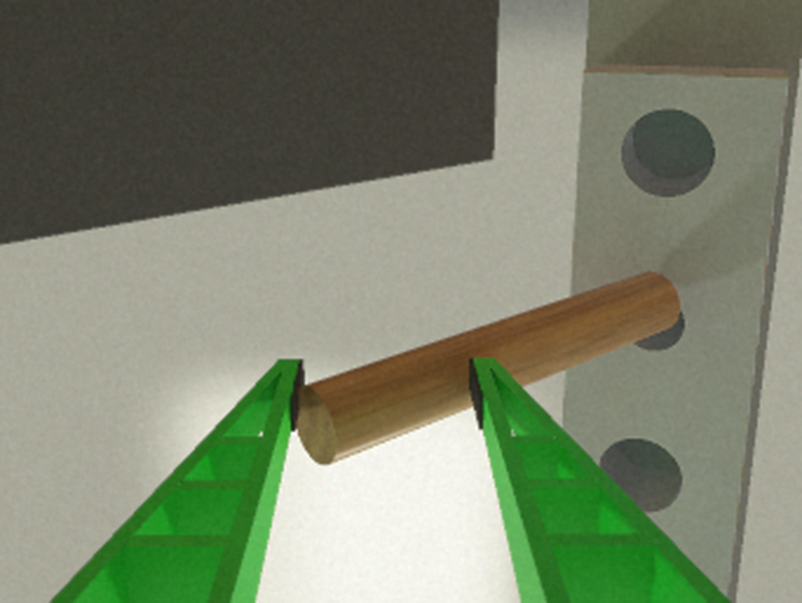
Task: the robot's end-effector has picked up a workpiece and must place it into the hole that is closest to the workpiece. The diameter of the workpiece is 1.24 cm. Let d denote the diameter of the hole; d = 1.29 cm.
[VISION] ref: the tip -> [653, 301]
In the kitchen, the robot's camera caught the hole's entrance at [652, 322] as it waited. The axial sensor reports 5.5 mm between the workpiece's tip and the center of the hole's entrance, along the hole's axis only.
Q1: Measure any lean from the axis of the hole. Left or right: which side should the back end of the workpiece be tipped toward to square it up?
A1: Right
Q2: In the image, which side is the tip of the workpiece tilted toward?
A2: Right
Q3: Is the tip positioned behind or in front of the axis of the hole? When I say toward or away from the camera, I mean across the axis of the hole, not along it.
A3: in front
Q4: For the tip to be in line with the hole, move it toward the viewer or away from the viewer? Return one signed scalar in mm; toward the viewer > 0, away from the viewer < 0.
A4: -7
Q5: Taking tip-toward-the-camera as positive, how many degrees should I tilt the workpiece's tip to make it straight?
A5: -8 degrees
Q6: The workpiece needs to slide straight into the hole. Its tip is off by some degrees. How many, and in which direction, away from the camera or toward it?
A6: 8 degrees, toward the camera.
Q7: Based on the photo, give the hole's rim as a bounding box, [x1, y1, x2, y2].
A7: [621, 293, 684, 351]
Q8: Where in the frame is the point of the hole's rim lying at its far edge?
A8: [644, 349]
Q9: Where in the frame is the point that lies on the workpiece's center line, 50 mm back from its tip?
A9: [474, 366]
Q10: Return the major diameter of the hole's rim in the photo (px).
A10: 64 px
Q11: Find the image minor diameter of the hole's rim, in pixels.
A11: 56 px
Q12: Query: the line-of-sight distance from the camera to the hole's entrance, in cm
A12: 19.2 cm
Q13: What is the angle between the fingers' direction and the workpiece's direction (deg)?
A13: 53°
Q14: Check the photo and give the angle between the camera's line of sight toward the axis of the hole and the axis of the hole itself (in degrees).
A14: 20°
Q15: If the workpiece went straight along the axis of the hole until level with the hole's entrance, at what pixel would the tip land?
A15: [656, 292]
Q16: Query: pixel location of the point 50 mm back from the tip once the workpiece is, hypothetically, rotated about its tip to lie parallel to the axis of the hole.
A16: [623, 402]
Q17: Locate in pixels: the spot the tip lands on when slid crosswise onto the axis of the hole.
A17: [650, 331]
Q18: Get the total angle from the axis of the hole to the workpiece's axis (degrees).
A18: 31°
